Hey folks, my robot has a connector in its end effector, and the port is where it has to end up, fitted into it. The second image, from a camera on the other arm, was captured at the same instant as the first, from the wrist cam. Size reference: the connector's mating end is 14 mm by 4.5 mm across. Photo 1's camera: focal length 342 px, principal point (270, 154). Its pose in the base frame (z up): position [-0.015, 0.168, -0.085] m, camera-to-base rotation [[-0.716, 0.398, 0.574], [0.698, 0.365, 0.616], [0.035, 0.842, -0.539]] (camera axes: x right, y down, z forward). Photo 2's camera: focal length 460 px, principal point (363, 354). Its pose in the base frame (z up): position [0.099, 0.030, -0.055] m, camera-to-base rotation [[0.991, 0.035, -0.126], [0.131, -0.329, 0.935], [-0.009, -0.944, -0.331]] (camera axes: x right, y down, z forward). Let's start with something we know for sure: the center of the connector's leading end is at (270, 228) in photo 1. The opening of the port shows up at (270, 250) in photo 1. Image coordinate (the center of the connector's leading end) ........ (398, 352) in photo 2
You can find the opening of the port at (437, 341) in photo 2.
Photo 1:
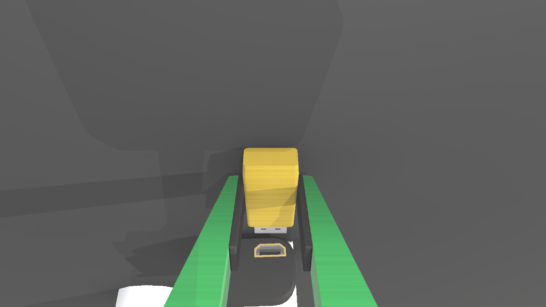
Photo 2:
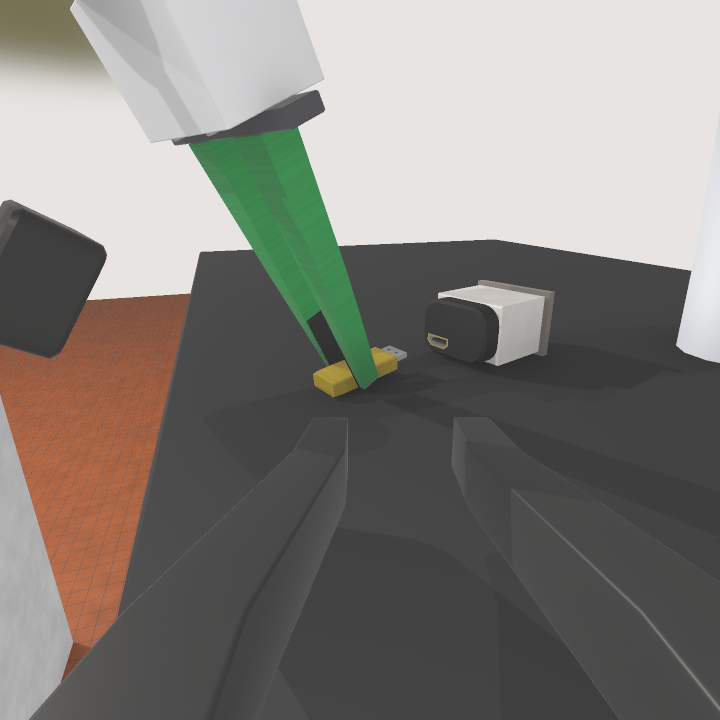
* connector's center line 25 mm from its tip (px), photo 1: (270, 198)
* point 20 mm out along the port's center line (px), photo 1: (270, 237)
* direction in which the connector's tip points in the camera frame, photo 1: [0.00, 0.64, 0.77]
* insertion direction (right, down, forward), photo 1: [-0.01, 0.54, 0.84]
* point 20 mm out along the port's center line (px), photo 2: (413, 348)
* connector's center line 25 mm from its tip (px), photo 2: (363, 367)
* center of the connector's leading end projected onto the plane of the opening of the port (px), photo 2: (437, 341)
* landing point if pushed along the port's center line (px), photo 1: (270, 250)
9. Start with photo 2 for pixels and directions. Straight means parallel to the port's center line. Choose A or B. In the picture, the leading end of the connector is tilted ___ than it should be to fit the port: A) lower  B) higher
B
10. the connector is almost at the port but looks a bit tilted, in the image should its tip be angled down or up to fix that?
its tip should be angled down.
